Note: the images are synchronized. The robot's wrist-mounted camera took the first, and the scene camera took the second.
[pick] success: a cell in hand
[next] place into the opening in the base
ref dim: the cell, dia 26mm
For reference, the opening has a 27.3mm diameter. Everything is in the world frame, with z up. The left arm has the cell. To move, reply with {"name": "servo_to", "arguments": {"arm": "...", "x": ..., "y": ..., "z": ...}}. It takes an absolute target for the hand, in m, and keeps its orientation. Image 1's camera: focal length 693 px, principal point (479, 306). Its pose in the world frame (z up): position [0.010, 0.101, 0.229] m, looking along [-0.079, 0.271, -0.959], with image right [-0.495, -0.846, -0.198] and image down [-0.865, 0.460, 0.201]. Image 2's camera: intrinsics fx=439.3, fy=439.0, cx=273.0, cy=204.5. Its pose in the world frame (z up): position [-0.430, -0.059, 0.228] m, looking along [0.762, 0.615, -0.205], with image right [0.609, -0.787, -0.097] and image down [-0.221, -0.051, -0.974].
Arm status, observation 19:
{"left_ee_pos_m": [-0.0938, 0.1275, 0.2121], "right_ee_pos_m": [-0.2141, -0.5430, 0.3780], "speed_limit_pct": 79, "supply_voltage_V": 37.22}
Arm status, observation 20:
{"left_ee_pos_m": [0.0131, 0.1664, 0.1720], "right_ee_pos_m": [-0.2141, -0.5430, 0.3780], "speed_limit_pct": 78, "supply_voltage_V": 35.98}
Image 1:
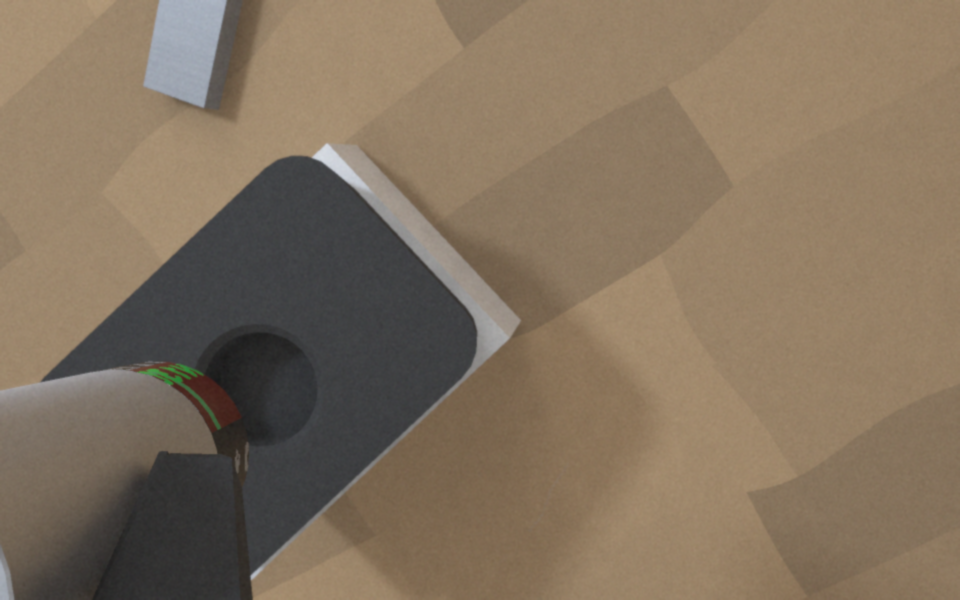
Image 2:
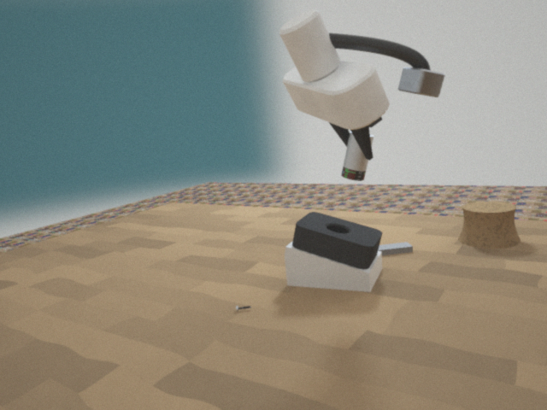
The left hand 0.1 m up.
{"name": "servo_to", "arguments": {"arm": "left", "x": 0.0131, "y": 0.1664, "z": 0.2720}}
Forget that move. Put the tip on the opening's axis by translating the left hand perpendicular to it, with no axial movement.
{"name": "servo_to", "arguments": {"arm": "left", "x": 0.0162, "y": 0.1722, "z": 0.1734}}
